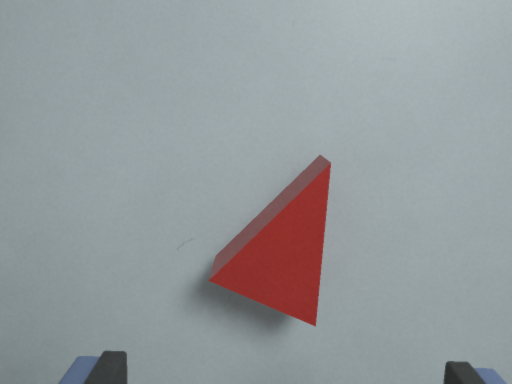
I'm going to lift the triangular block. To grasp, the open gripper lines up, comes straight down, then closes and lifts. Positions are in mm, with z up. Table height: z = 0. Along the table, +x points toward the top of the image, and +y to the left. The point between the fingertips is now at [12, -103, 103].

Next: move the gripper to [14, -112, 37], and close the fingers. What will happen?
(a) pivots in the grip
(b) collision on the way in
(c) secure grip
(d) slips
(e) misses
e

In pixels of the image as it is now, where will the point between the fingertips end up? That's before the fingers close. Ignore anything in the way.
[297, 282]

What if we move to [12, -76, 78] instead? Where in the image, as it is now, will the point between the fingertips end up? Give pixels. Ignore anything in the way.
[195, 335]

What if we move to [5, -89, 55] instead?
[239, 321]

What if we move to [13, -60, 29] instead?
[173, 278]
